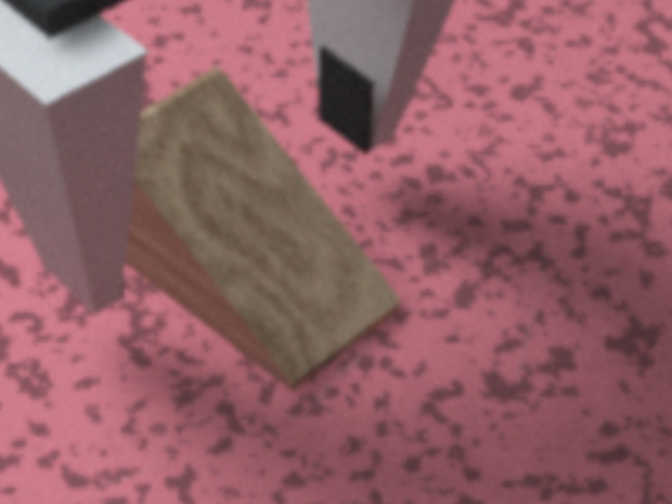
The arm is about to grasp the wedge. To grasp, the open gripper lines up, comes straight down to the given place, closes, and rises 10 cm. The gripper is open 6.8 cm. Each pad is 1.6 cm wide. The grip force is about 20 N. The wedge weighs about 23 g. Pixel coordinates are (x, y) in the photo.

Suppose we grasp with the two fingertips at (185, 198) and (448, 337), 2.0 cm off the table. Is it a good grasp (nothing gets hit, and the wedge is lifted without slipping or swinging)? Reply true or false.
false
